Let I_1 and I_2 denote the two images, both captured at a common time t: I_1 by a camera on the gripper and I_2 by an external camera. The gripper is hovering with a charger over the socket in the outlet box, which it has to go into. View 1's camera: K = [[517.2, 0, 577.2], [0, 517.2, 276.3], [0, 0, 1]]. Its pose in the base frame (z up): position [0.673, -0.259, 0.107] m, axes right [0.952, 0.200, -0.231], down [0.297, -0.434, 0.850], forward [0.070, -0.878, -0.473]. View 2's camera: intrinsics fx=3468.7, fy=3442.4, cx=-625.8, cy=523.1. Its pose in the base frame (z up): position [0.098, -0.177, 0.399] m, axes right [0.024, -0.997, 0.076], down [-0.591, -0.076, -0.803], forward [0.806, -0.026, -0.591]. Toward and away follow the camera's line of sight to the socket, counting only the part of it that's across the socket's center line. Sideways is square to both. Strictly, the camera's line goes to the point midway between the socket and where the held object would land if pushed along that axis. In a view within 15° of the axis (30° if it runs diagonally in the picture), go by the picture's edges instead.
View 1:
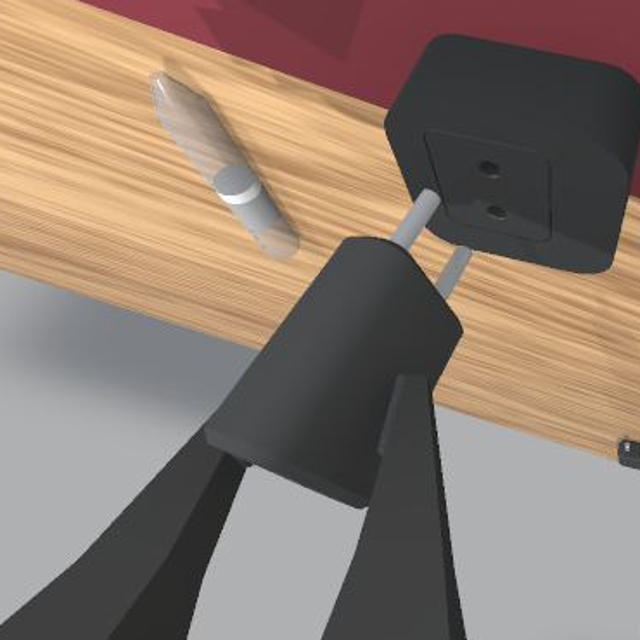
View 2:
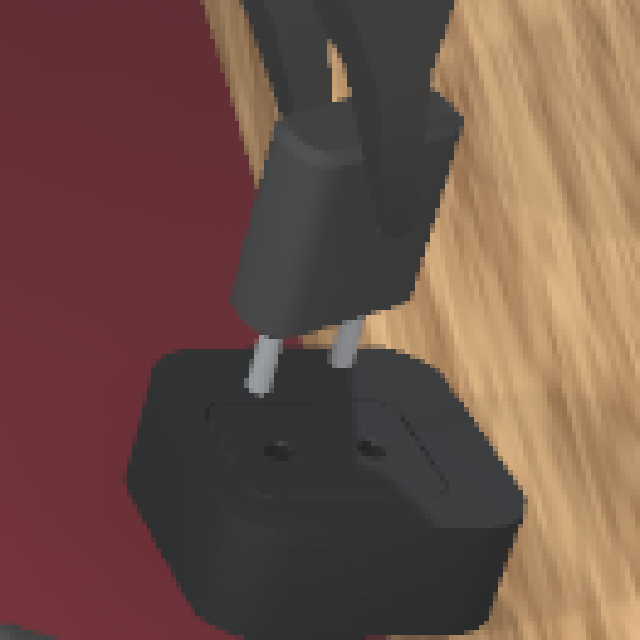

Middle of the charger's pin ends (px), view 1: [449, 223]
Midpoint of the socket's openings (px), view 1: [493, 192]
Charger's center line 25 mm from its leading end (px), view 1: [396, 311]
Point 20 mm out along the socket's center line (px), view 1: [469, 253]
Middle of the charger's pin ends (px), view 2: [299, 376]
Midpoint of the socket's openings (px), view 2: [325, 449]
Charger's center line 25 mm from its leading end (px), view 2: [327, 273]
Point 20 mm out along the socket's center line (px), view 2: [350, 364]
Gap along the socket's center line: 19.6 mm
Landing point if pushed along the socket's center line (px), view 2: [275, 459]
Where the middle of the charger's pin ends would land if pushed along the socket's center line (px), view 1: [476, 162]
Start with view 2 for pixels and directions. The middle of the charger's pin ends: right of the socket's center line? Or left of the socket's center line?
Left
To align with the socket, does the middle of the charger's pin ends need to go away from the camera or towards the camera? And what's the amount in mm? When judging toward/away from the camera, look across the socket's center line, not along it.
8.3 mm away
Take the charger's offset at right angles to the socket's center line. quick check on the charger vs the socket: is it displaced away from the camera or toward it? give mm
toward the camera, 8.3 mm
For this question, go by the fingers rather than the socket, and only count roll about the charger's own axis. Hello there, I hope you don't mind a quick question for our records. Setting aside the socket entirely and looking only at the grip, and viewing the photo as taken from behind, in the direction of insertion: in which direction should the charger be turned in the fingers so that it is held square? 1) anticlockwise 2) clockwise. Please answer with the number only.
2
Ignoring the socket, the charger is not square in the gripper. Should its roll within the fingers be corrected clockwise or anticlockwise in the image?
Clockwise
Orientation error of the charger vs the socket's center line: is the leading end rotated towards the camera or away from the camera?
Away
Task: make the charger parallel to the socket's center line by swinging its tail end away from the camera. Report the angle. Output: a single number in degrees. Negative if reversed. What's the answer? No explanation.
7
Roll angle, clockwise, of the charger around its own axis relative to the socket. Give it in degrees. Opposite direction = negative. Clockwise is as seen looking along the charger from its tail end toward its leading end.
-17
